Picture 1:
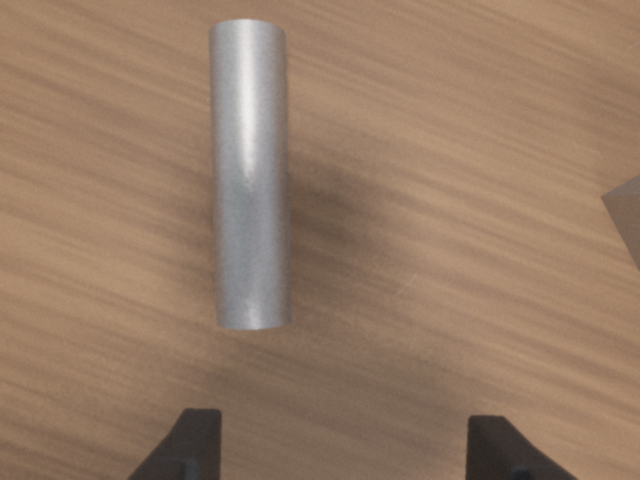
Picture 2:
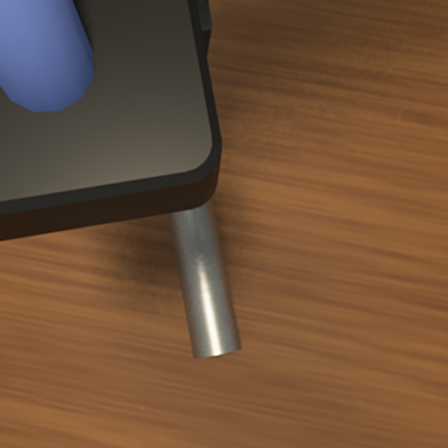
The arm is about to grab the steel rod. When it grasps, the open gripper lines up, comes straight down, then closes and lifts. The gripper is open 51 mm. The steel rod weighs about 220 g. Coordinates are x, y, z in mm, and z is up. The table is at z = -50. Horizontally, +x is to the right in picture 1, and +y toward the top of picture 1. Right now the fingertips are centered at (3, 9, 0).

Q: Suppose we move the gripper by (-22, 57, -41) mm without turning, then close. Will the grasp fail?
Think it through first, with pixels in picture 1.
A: Open fingertips: (163, 190) and (344, 196)
Their height above the table: 9 mm
Way in: clear.
The fingers overlap it by 12 mm from their tips.
Width at the pads: 21 mm
Once gripped, the pads press on it head-on.
Weight: about 220 g
Center of mass: (250, 179), 4 mm horizontally from the middle of where it's gripped
The pads can hold that.
Answer: No.

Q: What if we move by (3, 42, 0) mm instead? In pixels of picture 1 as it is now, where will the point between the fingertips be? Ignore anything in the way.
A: (359, 261)

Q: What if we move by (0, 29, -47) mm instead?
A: (331, 290)

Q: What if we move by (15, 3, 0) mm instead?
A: (417, 446)
